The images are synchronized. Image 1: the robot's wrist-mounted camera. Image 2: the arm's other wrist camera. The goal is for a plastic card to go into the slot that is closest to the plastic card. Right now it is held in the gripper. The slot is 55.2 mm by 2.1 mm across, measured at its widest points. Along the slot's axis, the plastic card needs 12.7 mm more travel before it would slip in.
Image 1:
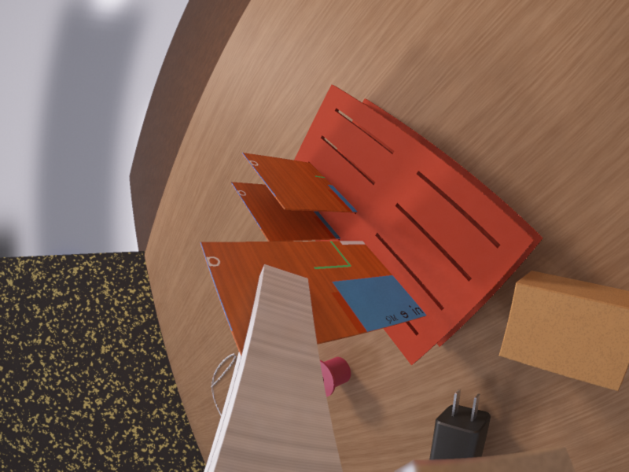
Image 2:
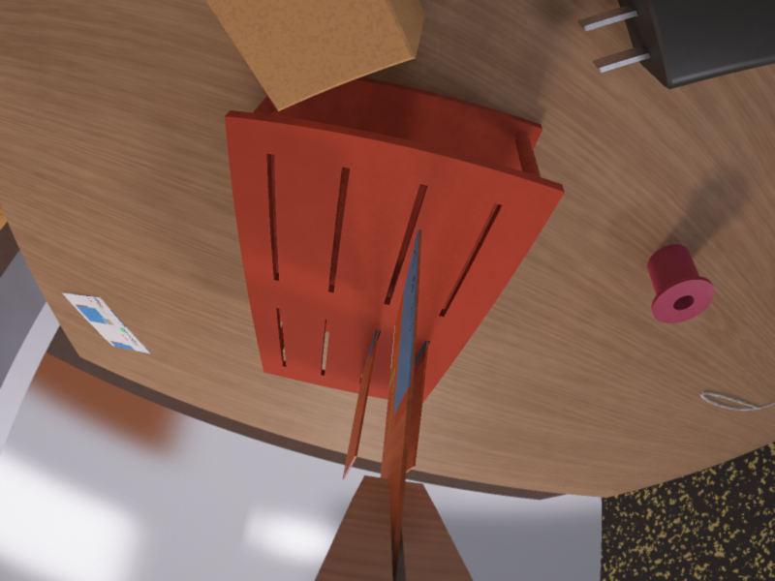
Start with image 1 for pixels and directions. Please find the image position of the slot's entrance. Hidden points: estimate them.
[408, 269]
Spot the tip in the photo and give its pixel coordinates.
[392, 275]
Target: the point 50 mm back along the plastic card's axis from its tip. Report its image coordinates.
[306, 284]
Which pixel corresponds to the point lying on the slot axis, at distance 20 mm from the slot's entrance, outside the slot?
[386, 273]
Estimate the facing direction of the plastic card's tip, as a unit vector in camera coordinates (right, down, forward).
[0.84, 0.00, 0.54]
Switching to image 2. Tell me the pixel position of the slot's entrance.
[402, 254]
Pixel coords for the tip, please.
[405, 287]
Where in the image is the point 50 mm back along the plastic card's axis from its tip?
[390, 466]
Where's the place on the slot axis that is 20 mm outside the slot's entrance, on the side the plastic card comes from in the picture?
[394, 306]
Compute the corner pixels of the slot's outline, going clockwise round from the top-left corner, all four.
[419, 184], [427, 186], [389, 304], [383, 303]
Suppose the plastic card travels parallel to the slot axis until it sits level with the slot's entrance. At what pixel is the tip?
[409, 255]
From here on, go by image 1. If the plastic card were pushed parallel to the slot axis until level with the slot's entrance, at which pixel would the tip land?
[405, 272]
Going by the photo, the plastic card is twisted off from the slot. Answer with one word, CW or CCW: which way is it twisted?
CCW
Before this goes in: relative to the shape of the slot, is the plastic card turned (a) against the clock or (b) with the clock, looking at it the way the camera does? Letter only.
a
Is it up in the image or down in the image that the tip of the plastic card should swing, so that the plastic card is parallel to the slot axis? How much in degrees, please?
up, 3.3°
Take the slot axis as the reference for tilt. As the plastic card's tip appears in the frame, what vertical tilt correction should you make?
Tip tilted up
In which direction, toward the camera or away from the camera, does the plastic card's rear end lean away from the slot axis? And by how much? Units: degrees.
away, 7.2°
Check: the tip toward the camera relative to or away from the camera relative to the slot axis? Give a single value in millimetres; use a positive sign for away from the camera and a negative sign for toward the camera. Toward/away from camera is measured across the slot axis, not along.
+1.9
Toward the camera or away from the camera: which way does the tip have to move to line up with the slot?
toward
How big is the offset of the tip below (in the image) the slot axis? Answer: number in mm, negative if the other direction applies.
+1.4
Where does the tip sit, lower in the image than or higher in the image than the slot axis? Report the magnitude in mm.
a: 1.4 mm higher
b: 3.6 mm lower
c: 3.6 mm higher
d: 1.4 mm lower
d
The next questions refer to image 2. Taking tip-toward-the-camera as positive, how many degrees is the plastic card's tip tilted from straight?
7.3 degrees
